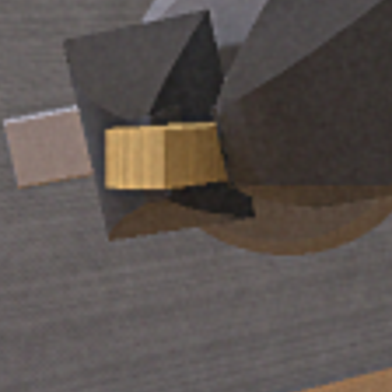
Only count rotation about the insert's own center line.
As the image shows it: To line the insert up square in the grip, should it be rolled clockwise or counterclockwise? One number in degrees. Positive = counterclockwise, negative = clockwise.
+11
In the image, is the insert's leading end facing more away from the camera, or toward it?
Toward
